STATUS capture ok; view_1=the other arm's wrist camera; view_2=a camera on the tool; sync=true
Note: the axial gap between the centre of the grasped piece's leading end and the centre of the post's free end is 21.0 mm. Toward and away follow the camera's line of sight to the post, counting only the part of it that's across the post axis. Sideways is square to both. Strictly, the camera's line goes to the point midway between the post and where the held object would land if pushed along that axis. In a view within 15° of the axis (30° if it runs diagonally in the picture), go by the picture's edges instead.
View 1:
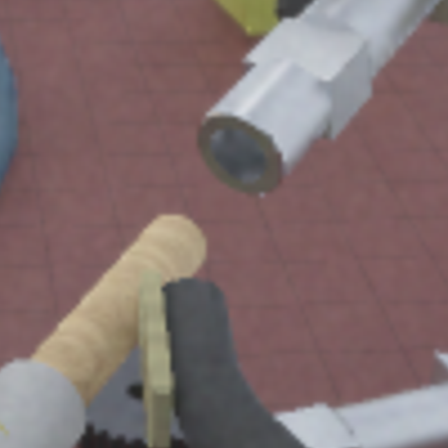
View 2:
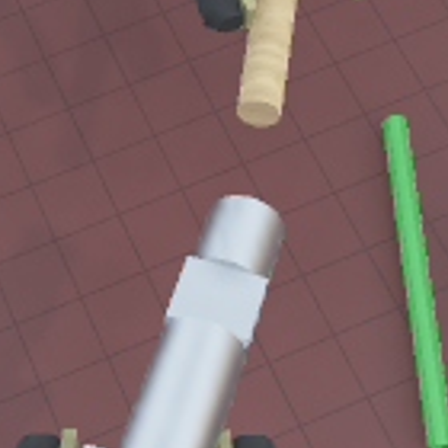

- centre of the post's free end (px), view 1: (176, 243)
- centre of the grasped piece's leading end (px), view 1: (238, 154)
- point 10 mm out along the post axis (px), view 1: (209, 204)
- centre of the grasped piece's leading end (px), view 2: (246, 222)
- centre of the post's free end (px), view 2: (258, 113)
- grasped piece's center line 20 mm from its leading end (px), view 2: (211, 321)
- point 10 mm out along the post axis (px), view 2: (251, 166)
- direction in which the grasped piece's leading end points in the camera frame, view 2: [0.30, -0.81, 0.50]
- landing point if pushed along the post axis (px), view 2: (263, 109)
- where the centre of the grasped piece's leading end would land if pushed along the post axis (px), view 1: (172, 230)
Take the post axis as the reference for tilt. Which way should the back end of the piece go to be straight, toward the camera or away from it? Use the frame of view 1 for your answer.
Away from the camera, by 14.6°.
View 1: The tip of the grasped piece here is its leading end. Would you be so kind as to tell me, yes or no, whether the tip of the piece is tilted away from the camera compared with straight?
Yes
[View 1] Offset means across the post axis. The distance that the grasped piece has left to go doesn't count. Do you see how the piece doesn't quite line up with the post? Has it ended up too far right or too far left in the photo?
It's ended up too far left.
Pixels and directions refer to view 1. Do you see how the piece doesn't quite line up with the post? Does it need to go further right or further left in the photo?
It needs to go further right.
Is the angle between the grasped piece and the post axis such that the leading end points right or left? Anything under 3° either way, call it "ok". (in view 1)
ok
